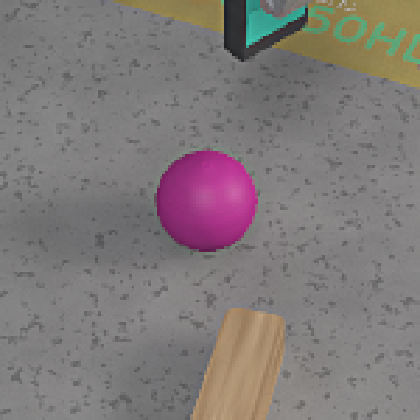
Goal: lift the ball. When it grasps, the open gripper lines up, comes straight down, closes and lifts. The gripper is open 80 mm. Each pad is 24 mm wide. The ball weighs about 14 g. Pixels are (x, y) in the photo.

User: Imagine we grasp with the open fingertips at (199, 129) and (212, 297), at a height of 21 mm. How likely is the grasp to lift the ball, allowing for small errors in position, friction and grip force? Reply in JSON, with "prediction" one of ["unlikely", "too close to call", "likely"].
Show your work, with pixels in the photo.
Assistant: Way in: clear.
The fingers overlap it by 14 mm from their tips.
Width at the pads: 33 mm
Once gripped, the pads press on it about 10° from head-on.
Weight: about 14 g
Center of mass: (206, 200), 0 mm horizontally from the middle of where it's gripped
The pads can hold that.
Answer: {"prediction": "likely"}
